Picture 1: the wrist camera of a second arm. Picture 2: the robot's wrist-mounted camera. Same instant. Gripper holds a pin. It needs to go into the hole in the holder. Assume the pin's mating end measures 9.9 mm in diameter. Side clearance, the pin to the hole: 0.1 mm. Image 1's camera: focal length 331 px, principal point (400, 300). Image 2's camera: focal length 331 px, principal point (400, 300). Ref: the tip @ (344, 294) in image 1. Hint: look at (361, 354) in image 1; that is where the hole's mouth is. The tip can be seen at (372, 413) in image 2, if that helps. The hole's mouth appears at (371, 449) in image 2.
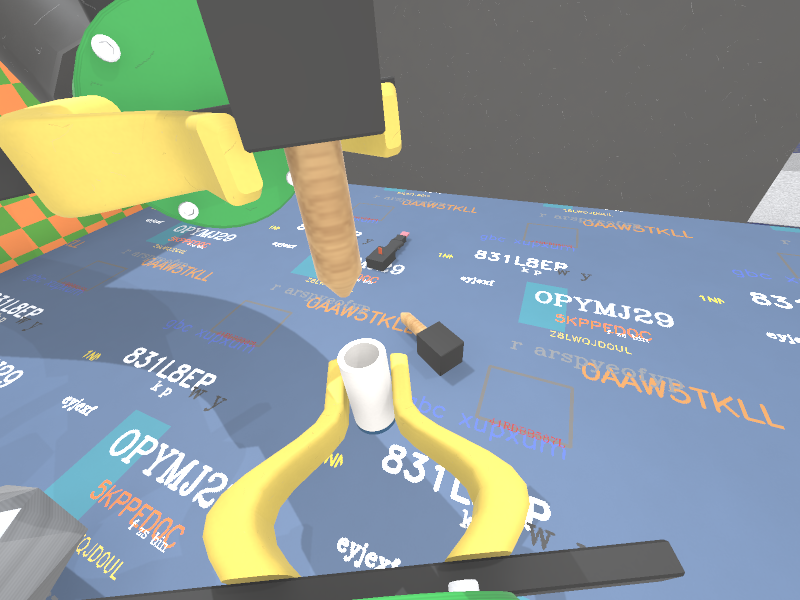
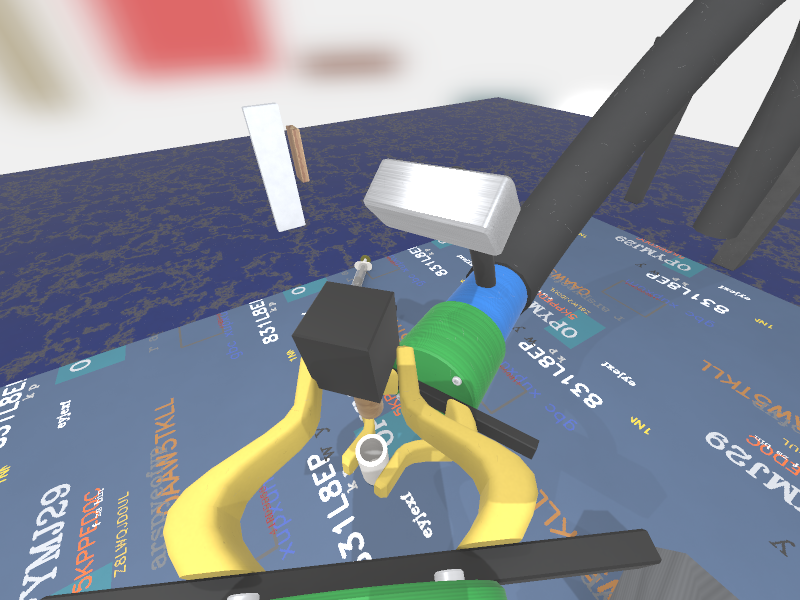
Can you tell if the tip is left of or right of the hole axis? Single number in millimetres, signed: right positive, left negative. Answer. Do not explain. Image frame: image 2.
3.7

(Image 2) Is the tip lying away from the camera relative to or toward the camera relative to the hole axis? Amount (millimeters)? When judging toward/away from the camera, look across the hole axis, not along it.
3.8 mm away

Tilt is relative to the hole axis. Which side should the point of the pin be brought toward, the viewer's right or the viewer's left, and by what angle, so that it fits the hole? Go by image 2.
The viewer's left, 2°

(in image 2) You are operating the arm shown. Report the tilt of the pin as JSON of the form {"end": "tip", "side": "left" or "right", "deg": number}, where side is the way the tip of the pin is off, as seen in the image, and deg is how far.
{"end": "tip", "side": "right", "deg": 2}
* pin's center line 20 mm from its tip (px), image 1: (326, 208)
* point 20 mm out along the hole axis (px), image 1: (347, 297)
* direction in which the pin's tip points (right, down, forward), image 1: [0.08, 0.82, 0.56]
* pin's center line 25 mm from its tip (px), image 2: (363, 380)
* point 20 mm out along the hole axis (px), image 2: (366, 430)
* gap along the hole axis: 24.5 mm
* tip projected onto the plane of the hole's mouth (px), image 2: (377, 438)
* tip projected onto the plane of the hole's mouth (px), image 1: (362, 368)
